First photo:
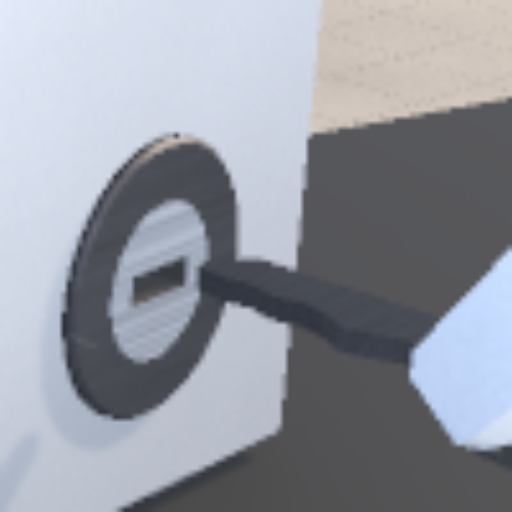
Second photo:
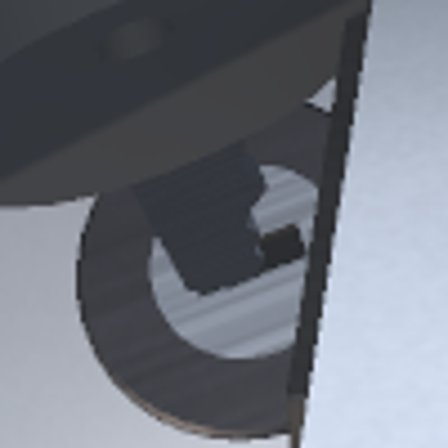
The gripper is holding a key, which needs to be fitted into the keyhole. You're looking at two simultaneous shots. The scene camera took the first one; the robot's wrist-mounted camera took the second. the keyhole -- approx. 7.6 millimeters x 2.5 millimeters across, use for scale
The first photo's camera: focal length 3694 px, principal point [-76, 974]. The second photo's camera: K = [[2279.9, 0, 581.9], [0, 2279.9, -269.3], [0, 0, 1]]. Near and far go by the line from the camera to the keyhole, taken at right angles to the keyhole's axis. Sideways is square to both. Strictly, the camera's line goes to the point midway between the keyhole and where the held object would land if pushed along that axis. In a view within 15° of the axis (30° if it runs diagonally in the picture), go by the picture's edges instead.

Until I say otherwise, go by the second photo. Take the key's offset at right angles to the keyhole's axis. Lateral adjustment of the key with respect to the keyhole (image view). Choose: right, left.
Right
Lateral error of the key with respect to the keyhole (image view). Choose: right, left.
Left
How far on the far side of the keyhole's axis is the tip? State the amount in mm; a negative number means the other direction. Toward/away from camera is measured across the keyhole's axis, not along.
-1.4
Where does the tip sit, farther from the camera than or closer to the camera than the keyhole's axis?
closer
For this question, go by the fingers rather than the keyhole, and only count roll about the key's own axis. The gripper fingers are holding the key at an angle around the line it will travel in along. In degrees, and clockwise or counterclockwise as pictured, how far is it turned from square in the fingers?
24.3 degrees, counterclockwise
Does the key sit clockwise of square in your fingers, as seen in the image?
No
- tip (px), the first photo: [204, 273]
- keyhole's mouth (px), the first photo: [159, 281]
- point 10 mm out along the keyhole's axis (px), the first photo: [262, 312]
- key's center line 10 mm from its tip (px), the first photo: [309, 308]
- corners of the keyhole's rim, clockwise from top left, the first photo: [132, 277], [187, 254], [185, 284], [130, 308]
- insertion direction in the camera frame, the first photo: [-0.78, -0.35, 0.52]
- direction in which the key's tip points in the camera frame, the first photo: [-0.78, -0.37, 0.51]
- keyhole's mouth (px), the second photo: [248, 259]
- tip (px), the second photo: [240, 268]
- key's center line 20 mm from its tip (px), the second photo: [196, 170]
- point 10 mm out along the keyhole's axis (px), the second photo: [230, 218]
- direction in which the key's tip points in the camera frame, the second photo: [0.00, 0.49, 0.87]
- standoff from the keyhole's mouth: 3.9 mm
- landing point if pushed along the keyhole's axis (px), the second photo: [247, 283]
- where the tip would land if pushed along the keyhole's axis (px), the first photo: [164, 261]
